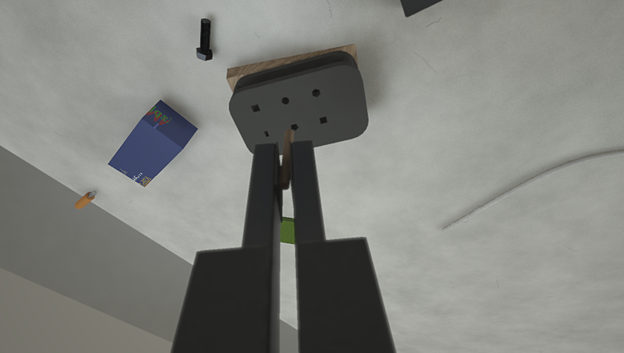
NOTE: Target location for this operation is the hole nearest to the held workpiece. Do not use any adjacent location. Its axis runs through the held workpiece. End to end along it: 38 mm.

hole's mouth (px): (285, 100)
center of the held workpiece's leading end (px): (289, 132)
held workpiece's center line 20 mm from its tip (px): (287, 158)
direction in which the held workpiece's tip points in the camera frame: [0.00, -0.68, 0.73]
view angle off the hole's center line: 28°
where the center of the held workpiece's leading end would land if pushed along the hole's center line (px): (290, 100)
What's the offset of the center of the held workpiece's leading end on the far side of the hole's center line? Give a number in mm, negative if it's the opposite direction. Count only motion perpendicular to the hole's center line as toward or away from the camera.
-1
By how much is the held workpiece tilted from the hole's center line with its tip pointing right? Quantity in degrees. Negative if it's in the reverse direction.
+2
